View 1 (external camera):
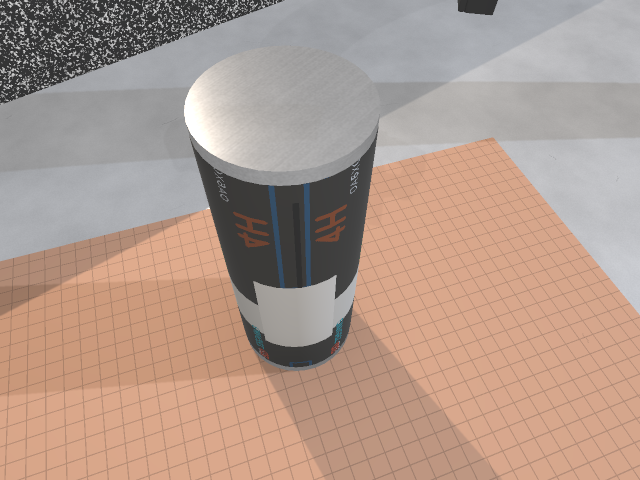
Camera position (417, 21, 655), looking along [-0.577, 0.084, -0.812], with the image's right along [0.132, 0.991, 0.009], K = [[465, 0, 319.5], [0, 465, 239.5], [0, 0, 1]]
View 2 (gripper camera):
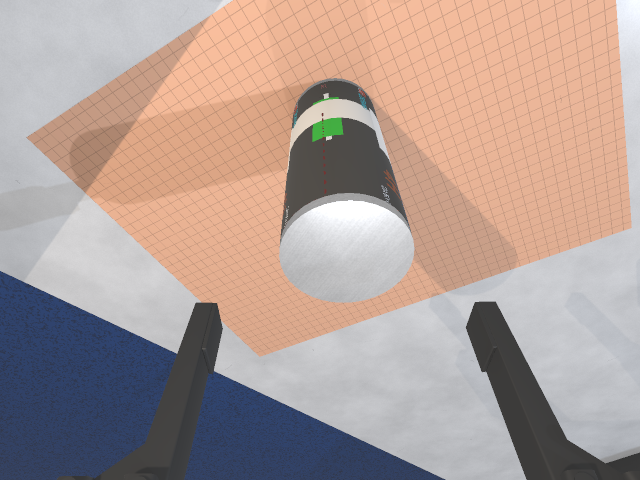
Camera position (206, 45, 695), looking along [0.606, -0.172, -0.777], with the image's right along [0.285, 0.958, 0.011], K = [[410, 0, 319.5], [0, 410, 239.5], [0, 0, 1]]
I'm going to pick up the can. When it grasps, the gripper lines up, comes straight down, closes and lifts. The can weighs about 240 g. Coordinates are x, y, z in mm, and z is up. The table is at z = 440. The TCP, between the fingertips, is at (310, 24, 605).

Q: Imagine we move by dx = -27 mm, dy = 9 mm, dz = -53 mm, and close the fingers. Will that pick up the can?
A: No

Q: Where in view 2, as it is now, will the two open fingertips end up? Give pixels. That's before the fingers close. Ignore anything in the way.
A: (236, 160) and (449, 160)

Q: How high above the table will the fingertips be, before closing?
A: 112 mm

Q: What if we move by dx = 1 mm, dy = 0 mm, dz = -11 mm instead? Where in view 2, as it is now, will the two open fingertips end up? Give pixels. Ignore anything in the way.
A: (227, 292) and (460, 292)

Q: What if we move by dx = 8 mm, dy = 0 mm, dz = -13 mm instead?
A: (236, 303) and (461, 302)
